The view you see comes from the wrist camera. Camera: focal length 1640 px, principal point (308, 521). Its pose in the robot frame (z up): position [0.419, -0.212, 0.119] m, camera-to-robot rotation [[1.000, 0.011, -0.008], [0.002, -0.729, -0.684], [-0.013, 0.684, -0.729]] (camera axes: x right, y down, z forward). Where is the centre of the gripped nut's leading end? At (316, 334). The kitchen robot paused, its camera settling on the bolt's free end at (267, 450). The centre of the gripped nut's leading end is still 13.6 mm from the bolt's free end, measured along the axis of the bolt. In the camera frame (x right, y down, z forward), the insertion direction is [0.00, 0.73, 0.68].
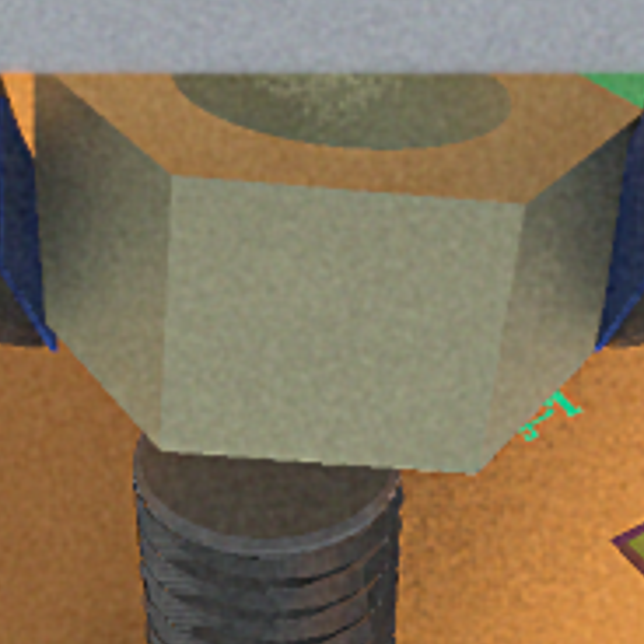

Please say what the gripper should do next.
Tilt the gripped nut's rear end 5° to the left and 9° toward the viewer, pivoting on its leading end. Shift the gripped nut 4.1 mm to the left and 1.8 mm away from the viewer. Then guide it straight on.
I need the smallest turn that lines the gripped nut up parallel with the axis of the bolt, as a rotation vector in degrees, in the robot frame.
[9, 0, 5]
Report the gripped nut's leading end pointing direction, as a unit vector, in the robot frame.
[-0.09, -0.98, 0.15]
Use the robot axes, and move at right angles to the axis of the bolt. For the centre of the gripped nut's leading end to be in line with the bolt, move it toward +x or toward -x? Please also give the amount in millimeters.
-x, 4.1 mm
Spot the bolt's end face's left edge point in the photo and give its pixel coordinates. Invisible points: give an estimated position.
(140, 451)
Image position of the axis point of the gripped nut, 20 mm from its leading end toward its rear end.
(341, 89)
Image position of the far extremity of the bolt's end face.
(268, 372)
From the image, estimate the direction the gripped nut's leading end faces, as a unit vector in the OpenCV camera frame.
[-0.09, 0.82, 0.56]
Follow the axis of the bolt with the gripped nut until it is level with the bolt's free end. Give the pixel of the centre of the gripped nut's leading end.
(315, 464)
